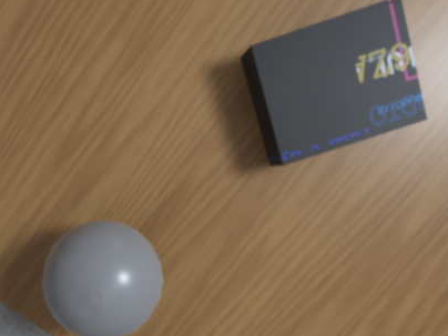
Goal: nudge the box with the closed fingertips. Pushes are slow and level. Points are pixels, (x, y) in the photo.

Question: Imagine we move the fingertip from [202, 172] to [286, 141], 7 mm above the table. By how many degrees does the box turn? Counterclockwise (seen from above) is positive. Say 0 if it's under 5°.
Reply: 9
